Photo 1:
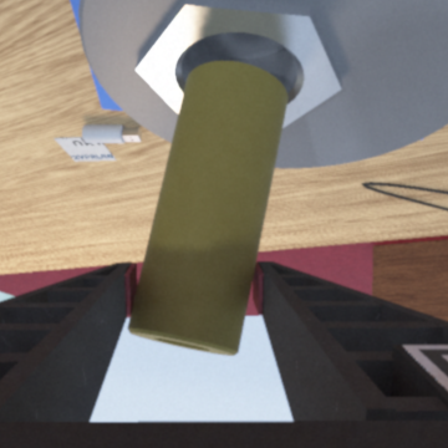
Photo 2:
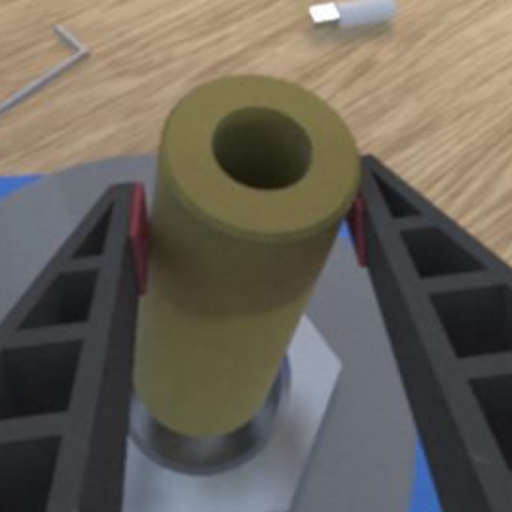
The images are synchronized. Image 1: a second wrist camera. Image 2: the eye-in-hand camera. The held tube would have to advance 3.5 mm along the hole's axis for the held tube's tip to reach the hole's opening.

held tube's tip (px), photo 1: (236, 93)
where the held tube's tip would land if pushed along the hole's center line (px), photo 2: (203, 365)
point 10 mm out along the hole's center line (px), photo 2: (204, 360)
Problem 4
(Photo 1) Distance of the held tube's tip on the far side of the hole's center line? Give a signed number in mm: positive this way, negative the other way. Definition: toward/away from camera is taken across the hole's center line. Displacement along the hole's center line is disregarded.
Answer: 2.3
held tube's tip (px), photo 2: (203, 360)
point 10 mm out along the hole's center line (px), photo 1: (235, 107)
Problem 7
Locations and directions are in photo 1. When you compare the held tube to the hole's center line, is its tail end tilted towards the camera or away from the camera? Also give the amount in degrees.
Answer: away, 4°
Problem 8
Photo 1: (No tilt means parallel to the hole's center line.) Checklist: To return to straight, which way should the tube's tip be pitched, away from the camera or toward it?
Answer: The tip should be pitched 4° away from the camera.
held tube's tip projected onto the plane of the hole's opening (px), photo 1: (237, 84)
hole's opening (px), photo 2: (203, 375)
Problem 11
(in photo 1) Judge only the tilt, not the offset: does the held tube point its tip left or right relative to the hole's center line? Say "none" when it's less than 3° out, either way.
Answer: right
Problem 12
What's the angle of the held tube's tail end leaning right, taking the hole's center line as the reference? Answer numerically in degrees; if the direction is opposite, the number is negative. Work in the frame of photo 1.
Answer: -6
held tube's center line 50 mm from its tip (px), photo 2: (234, 248)
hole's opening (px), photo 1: (238, 79)
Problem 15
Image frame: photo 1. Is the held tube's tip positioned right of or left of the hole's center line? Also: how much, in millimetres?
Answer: left, 0.1 mm
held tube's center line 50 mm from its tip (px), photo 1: (204, 242)
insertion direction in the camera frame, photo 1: [0.10, -0.96, 0.25]
